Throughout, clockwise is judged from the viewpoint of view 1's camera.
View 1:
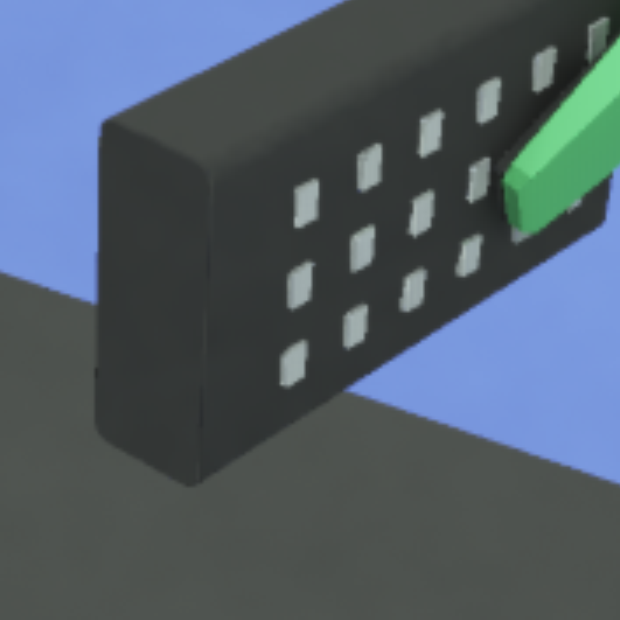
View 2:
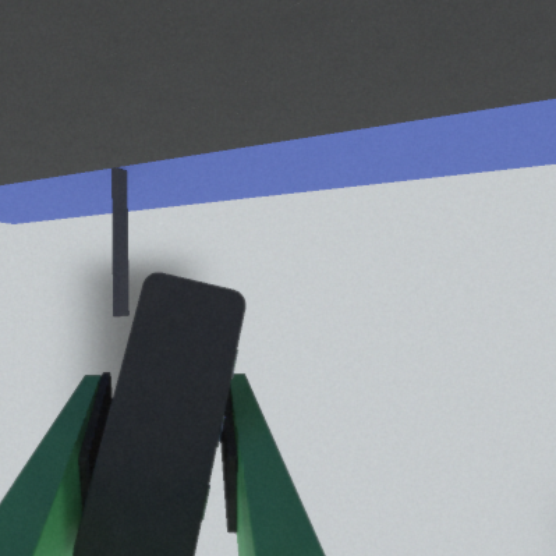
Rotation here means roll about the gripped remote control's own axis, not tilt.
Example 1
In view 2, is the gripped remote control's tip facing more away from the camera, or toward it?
away
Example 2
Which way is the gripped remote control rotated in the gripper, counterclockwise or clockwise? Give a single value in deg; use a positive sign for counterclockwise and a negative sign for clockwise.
+14
